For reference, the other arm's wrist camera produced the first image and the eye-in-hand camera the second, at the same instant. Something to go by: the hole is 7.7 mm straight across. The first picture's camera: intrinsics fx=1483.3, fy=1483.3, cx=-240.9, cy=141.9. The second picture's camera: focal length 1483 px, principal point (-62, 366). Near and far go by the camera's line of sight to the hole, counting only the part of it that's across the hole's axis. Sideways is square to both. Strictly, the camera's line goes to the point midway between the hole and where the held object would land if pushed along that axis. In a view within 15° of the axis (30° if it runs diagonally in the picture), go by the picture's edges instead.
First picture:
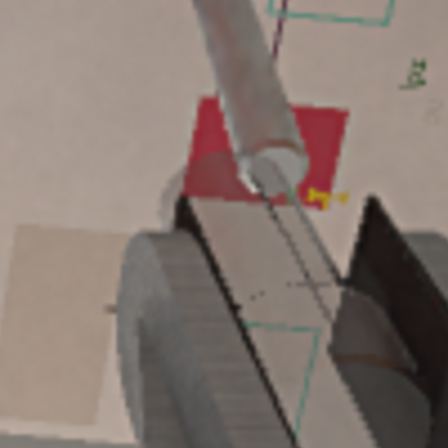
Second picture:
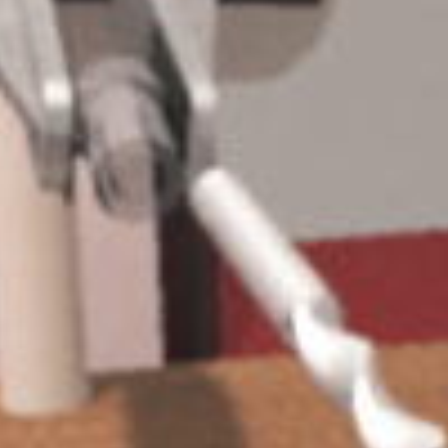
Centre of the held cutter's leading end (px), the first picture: (275, 170)
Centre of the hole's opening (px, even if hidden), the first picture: (224, 205)
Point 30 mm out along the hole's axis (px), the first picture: (152, 56)
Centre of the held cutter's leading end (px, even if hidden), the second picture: (214, 193)
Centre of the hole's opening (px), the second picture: (138, 181)
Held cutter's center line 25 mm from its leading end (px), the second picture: (277, 276)
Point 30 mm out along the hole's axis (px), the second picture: (169, 275)
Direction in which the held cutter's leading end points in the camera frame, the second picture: [-0.13, -0.48, 0.87]
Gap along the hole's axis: 10.3 mm
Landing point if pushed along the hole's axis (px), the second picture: (201, 164)
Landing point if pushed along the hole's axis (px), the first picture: (307, 228)
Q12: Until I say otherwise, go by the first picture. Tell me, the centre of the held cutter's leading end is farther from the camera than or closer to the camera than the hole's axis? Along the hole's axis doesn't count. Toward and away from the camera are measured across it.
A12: Farther
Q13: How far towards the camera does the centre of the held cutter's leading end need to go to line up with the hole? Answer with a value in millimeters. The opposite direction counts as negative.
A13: 6.6
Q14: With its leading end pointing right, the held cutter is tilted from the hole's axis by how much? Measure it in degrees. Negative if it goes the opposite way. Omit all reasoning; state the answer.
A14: -6
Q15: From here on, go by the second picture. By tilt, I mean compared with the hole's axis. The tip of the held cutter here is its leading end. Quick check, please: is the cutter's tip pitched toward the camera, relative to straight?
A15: Yes
